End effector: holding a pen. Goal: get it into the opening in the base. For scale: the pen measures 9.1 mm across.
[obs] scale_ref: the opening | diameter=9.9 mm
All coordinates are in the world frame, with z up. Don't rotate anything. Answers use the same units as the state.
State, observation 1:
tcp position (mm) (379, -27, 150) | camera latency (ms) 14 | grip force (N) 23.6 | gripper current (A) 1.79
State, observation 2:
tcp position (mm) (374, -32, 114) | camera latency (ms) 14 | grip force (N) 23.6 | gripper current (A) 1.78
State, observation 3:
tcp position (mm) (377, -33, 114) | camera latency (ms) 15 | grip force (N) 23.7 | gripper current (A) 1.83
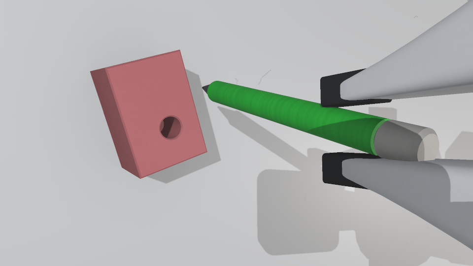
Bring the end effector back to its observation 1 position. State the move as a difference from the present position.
(2, 6, 36)
